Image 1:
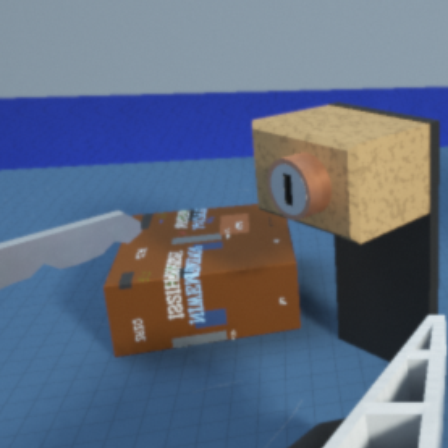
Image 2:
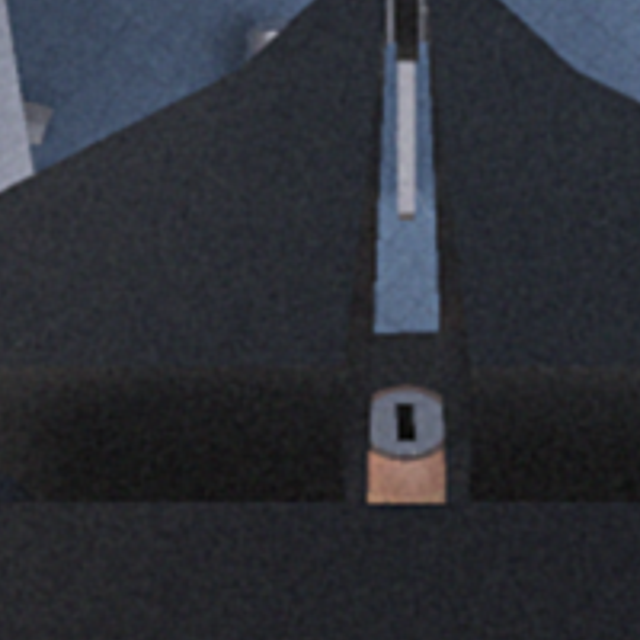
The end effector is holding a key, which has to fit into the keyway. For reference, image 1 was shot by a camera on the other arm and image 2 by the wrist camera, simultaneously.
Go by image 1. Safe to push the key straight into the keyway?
No. Twist the key 2 degrees counterclockwise, as seen from its tail end. Shift the key 2.5 mm down in the image and 1.1 mm away from the camera. Then guide it straight in.
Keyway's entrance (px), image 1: (288, 189)
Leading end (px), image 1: (137, 225)
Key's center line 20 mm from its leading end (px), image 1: (34, 256)
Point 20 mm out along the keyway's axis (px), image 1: (222, 210)
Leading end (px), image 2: (406, 215)
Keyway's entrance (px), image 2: (405, 421)
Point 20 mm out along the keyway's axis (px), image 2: (405, 318)
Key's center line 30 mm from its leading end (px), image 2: (406, 36)
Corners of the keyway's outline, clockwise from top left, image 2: (395, 403), (413, 402), (416, 441), (396, 442)
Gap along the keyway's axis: 40.6 mm
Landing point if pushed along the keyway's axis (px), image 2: (405, 434)
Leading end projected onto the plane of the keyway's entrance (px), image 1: (287, 180)
